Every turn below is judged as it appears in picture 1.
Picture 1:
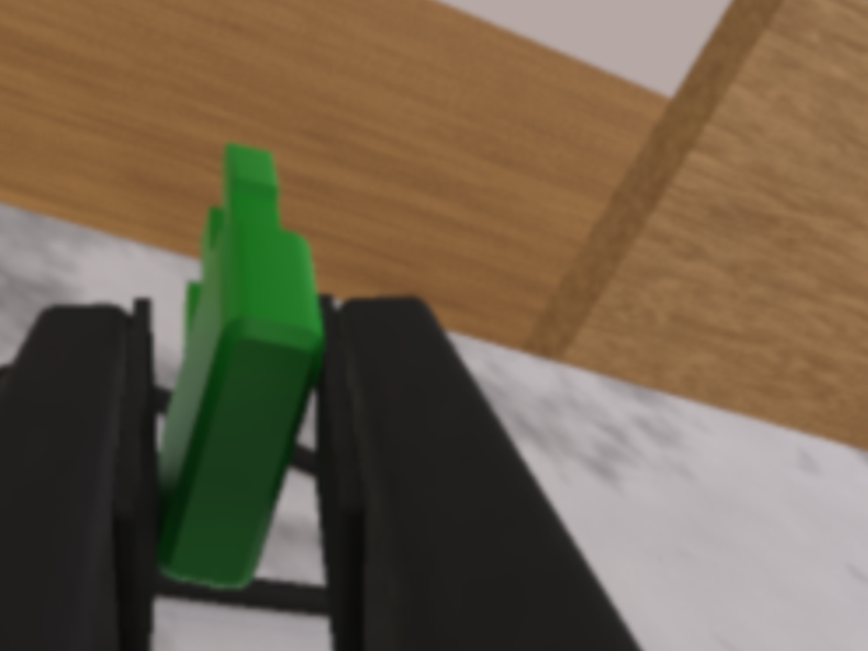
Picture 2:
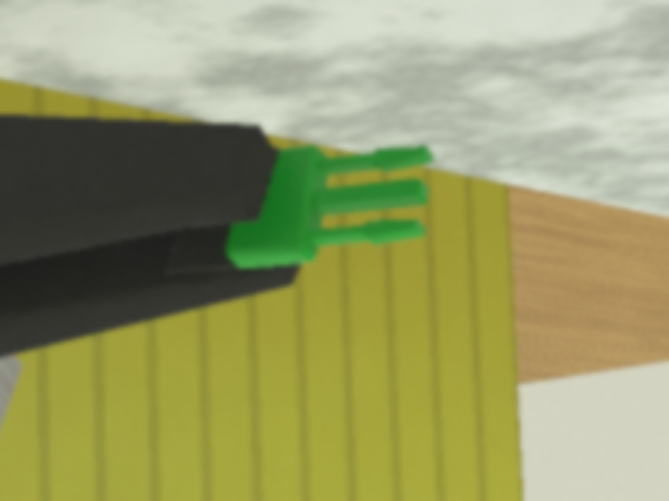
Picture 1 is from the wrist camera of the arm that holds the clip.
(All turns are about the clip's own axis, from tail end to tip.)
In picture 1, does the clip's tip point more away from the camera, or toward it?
Away

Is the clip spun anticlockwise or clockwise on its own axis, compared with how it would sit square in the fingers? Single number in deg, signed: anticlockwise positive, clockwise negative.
-15.6
